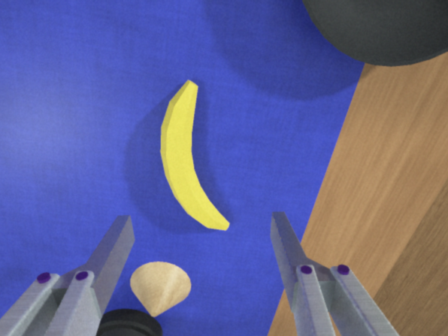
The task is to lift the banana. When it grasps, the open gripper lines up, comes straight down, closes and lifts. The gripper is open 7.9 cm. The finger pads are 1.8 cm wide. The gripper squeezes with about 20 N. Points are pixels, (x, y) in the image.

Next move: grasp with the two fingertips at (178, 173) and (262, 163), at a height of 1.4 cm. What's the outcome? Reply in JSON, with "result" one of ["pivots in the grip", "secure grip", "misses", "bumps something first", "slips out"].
{"result": "bumps something first"}
